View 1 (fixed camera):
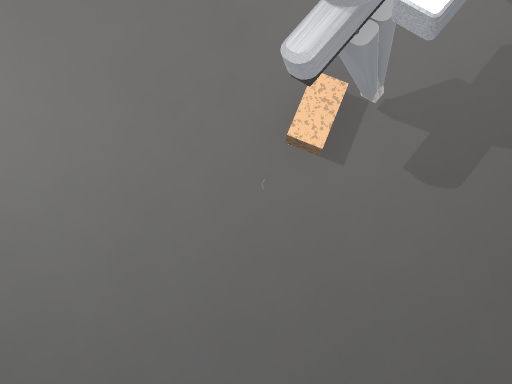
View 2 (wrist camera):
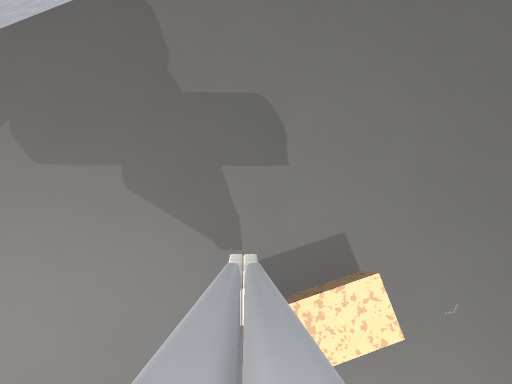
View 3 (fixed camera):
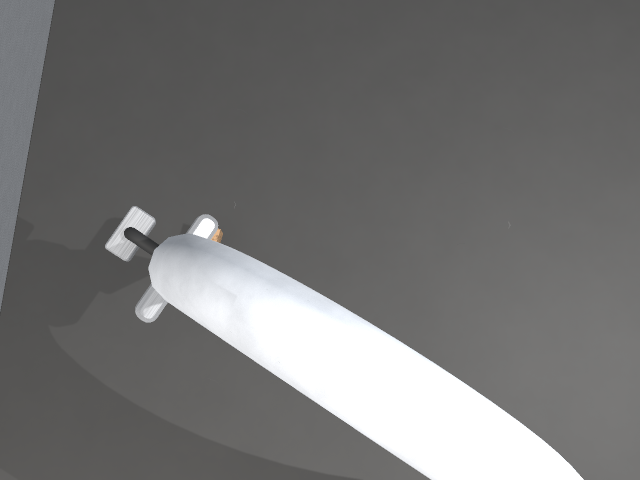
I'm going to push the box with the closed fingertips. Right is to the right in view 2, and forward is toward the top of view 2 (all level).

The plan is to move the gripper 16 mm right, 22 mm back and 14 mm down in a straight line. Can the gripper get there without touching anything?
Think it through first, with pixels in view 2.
Path of the gripper's tip: (243, 269) to (273, 311)
Height above the table: 23 mm to 9 mm
After 10 mm, a finger hits the box at (269, 311).
Answer: No
